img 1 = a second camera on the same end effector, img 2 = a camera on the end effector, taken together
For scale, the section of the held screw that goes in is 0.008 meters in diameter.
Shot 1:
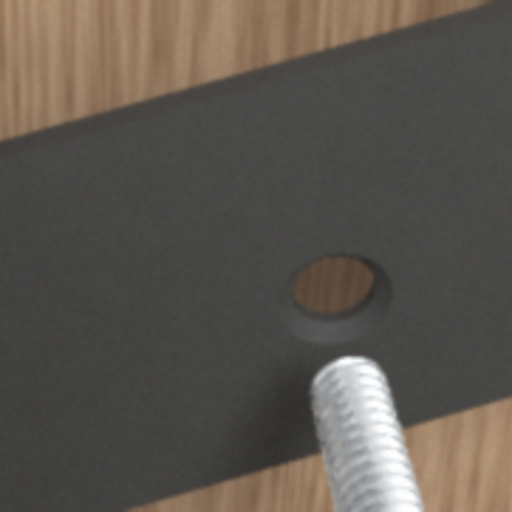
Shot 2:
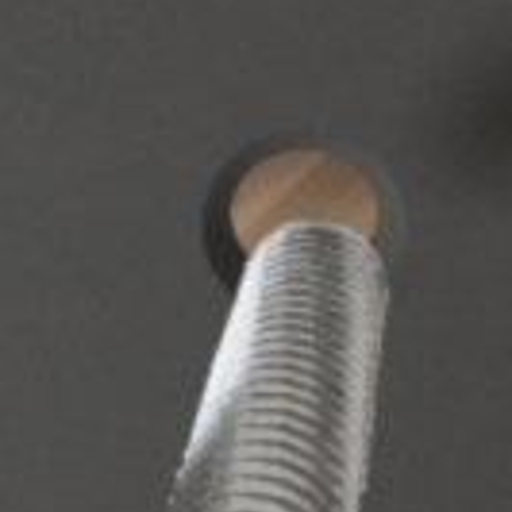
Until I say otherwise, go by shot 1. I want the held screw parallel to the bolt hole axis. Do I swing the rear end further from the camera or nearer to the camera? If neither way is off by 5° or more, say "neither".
neither

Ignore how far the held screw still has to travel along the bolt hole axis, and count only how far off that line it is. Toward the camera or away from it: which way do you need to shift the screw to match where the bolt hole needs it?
Toward

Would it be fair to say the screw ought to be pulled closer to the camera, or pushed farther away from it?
pulled

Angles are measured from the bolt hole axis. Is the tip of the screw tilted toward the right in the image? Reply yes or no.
no

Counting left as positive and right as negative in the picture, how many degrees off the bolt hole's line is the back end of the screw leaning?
-3.9°
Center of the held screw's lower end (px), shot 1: x=347, y=385
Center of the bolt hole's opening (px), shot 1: x=335, y=299
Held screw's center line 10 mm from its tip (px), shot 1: x=367, y=462
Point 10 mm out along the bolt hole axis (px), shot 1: x=347, y=370
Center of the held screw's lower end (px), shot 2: x=317, y=282
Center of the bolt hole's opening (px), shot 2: x=303, y=228
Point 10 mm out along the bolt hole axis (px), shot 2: x=303, y=286
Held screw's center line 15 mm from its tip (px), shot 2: x=292, y=392
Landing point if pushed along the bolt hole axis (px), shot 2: x=316, y=218
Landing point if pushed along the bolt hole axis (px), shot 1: x=334, y=306
